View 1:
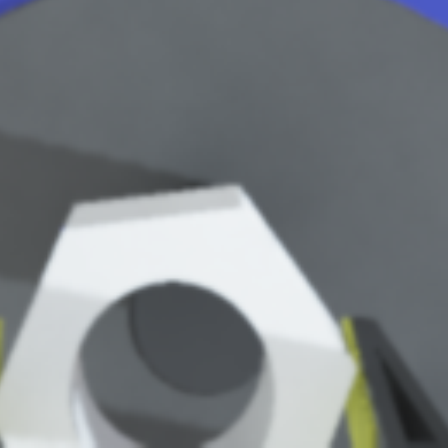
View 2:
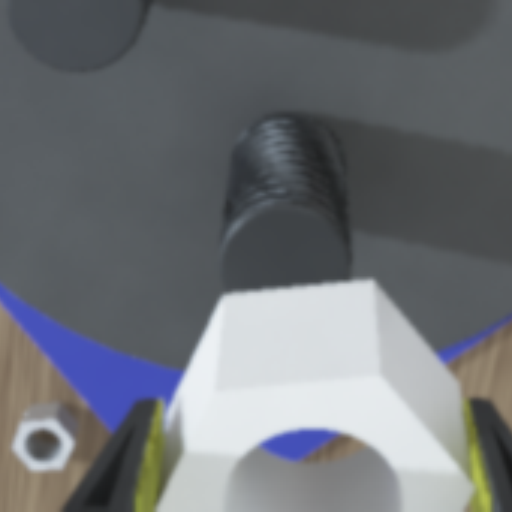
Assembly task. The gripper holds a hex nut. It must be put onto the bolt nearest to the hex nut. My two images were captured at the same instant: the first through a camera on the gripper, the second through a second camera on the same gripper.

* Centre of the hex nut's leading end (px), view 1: x=172, y=348
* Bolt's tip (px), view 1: x=205, y=315
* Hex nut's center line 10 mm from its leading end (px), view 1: x=172, y=372
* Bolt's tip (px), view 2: x=284, y=266
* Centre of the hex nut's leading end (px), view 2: x=313, y=395
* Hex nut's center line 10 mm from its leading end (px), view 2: x=313, y=456
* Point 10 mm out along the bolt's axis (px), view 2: x=282, y=306
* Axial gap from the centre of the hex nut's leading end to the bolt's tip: 2.39 cm
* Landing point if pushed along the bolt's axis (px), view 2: x=312, y=287
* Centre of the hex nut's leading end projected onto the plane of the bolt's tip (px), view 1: x=172, y=287

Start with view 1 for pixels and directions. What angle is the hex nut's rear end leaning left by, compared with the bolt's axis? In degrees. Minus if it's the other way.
0

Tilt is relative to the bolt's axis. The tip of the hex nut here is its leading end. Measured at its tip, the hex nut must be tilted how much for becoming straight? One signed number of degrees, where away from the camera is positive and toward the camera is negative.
-4°

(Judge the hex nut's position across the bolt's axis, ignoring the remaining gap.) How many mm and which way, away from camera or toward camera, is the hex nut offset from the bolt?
3.5 mm toward the camera.

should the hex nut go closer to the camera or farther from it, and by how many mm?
farther from the camera, 3.5 mm
